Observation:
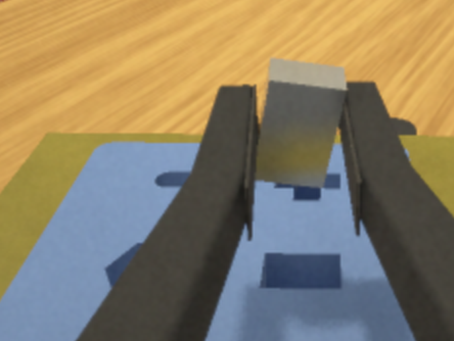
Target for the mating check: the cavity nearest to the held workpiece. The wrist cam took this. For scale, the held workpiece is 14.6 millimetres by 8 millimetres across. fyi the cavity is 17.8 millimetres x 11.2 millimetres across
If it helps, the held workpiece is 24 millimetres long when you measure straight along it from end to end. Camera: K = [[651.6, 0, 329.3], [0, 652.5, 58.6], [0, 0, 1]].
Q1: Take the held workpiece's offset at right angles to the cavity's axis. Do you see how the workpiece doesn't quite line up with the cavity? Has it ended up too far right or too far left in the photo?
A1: It's ended up too far left.
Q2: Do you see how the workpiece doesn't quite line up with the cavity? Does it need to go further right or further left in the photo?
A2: It needs to go further right.
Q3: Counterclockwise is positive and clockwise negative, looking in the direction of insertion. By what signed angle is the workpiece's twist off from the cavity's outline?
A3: +5°
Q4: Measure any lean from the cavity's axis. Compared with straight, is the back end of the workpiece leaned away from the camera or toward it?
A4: Toward the camera
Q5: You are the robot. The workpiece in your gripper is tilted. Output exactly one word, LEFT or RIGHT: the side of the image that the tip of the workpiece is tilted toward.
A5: LEFT
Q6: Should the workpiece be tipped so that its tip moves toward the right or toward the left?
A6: Its tip should move toward the right.
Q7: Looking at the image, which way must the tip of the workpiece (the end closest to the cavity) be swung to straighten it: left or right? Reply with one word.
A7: right
